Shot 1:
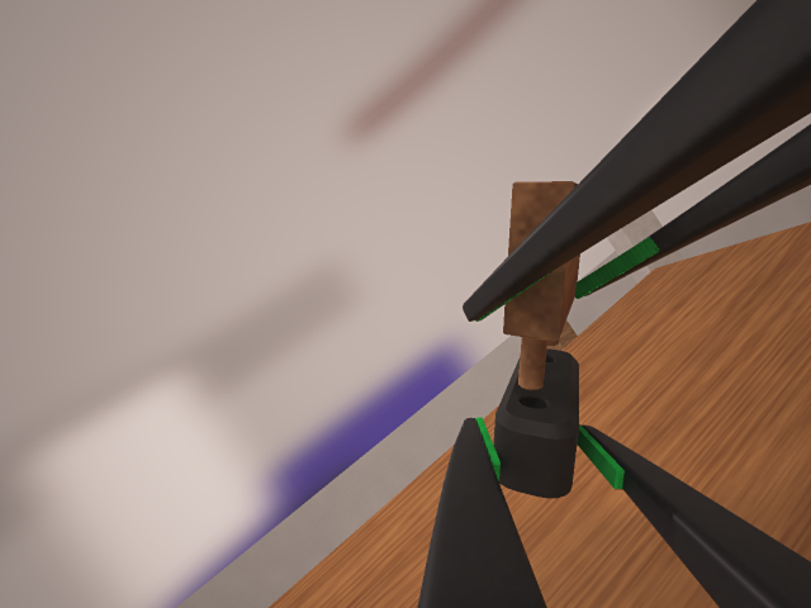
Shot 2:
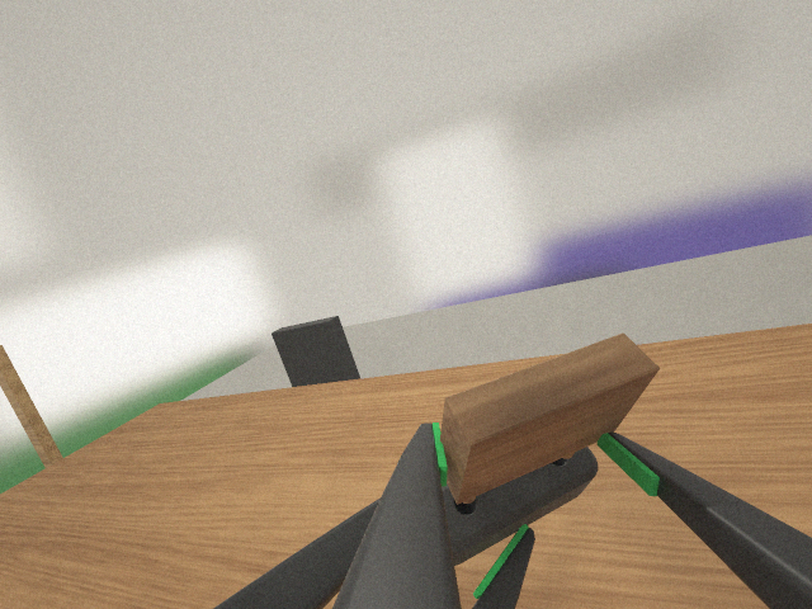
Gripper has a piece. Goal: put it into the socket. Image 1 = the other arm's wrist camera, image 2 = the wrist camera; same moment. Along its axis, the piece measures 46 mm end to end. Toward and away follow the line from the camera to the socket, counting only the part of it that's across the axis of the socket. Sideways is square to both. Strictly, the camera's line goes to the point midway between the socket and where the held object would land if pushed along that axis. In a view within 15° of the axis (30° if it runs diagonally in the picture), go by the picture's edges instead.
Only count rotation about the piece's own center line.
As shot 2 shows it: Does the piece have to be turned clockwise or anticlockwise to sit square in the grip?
clockwise
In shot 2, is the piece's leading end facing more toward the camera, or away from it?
away
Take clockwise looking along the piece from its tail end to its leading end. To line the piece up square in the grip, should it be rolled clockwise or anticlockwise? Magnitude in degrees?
clockwise, 24°
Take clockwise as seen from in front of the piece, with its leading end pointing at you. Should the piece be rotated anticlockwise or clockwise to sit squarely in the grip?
anticlockwise
